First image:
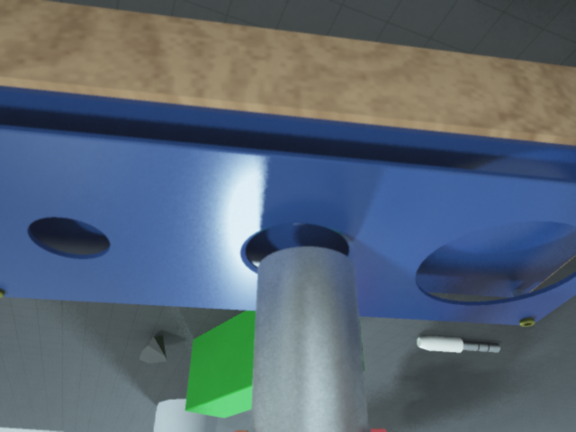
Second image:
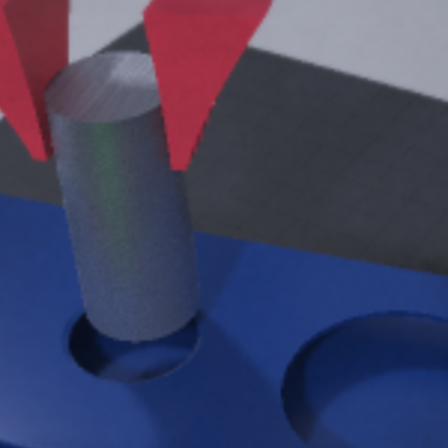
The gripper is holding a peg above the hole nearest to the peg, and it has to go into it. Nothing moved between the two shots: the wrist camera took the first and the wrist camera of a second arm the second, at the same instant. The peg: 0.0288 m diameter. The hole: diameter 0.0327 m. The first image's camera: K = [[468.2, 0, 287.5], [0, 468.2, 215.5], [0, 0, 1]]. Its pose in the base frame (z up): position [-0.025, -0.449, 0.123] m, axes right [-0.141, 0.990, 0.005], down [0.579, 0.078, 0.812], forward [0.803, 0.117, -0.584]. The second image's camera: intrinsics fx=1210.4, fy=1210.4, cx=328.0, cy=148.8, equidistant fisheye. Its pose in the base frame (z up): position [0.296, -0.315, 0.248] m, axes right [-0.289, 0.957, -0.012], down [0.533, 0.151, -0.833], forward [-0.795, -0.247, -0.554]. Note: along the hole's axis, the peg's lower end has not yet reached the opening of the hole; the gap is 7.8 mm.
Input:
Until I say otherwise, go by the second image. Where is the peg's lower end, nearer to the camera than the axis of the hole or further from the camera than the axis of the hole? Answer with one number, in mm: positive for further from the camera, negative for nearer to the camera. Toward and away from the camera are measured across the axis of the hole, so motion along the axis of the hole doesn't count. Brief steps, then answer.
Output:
The second image: tip at [142, 300], hole at [132, 333]
The first image: tip at [306, 271], hole at [297, 255]
Let g be the gap along the axis, d the offset away from the second image's camera, and s the offset to the right in the second image
s ≈ 3.7 mm
In the second image it looks 7.6 mm out along the axis: 0.75 g + 0.66 d - 0.01 s = 7.6
In the first image it looks 4.8 mm out along the axis: 0.86 g - 0.48 d - 0.17 s = 4.8
Solving: g = 7.8 mm, d = 2.7 mm
Answer: 2.7
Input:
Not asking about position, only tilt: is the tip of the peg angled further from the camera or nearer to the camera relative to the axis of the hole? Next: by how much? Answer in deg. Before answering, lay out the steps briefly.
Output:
If it were straight, the peg would be seen about 50° from end-on
It's seen about 49° from end-on
Its tail end leans 50 - 49 = 1° nearer to the camera, so its tip points further from the camera
Answer: further, 1°
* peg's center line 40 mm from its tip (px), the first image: [308, 414]
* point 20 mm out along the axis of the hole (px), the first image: [298, 315]
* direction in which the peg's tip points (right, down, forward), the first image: [0.00, -0.83, 0.56]
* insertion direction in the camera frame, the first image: [0.00, -0.81, 0.58]
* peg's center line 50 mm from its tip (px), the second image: [116, 132]
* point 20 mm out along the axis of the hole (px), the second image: [123, 271]
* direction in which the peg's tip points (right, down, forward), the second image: [0.02, 0.82, 0.57]
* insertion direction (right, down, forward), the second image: [0.01, 0.83, 0.55]
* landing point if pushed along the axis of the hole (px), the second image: [146, 324]
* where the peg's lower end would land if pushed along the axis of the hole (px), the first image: [305, 248]
